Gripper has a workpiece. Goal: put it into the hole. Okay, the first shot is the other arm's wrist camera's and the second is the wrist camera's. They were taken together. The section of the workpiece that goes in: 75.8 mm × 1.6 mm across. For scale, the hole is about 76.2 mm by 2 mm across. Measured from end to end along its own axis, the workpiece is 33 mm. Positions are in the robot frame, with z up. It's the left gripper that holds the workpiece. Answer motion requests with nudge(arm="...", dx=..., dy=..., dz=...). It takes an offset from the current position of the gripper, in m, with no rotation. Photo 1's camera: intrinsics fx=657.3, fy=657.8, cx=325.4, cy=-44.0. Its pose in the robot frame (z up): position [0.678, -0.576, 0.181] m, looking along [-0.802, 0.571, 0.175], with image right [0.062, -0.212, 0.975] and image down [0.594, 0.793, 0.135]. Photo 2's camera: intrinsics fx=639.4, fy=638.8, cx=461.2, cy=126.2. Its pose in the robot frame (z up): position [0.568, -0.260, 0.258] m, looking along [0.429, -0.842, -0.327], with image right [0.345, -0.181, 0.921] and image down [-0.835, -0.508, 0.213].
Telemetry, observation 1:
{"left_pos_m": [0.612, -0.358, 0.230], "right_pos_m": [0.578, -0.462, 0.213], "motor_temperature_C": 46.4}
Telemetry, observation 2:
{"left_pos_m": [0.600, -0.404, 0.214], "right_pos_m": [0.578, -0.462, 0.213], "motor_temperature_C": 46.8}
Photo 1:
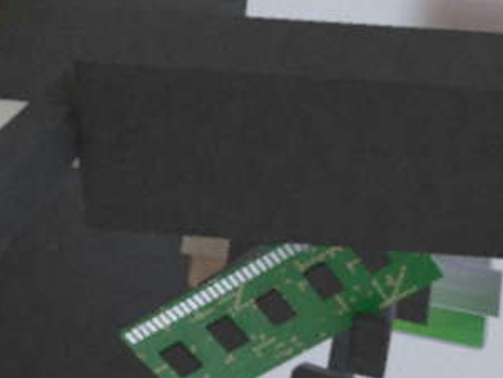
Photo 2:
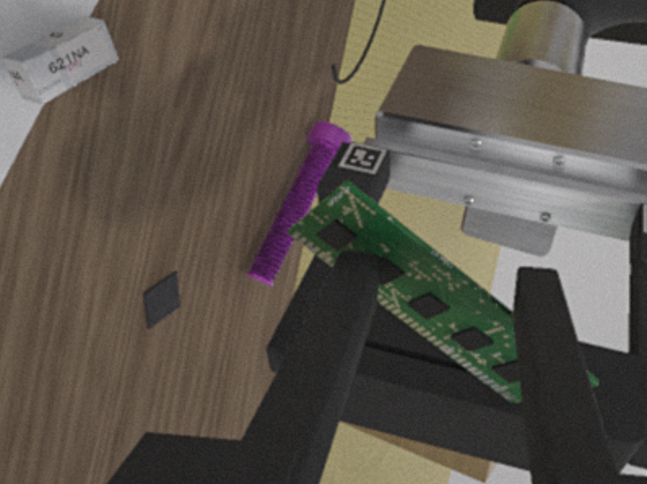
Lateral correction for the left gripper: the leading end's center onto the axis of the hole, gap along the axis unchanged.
nudge(arm="left", dx=0.002, dy=-0.002, dz=0.010)
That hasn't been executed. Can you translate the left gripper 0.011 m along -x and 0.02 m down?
nudge(arm="left", dx=-0.011, dy=0.000, dz=-0.020)
